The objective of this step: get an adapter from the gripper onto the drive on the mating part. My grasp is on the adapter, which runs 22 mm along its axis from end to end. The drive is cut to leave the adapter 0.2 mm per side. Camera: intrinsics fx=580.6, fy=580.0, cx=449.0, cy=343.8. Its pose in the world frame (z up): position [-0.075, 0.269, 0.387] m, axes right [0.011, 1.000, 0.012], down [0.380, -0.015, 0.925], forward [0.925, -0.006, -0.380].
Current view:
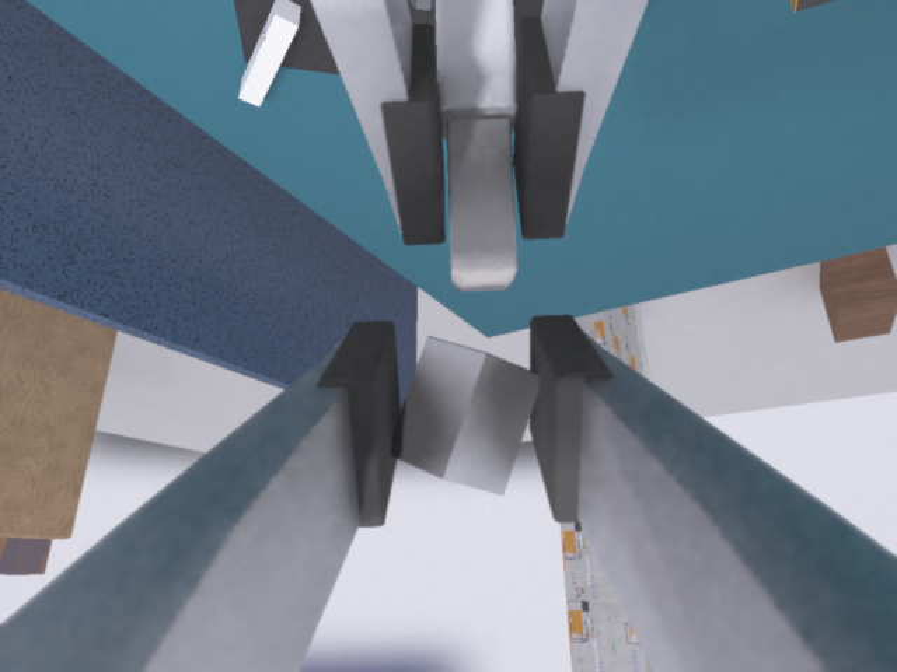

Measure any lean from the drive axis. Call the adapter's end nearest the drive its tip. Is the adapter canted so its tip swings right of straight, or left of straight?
Right
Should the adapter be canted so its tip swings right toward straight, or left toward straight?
Left
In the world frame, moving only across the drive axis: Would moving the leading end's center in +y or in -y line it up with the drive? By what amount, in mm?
+y, 1 mm
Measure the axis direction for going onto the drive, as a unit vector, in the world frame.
[-0.28, -0.02, -0.96]
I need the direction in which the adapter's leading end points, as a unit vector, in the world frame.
[-0.27, 0.34, -0.90]
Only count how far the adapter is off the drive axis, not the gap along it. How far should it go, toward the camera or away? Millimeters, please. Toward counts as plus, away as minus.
-5 mm
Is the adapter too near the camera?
Yes
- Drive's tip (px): [483, 286]
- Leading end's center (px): [484, 358]
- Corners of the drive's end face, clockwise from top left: [457, 282], [511, 280], [507, 290], [457, 292]
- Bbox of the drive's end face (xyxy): [457, 280, 511, 292]
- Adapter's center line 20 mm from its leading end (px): [449, 458]
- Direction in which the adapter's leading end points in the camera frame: [0.33, -0.94, 0.09]
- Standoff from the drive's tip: 15 mm
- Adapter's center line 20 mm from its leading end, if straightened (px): [488, 464]
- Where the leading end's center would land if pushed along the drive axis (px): [481, 281]
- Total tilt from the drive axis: 21.1 degrees
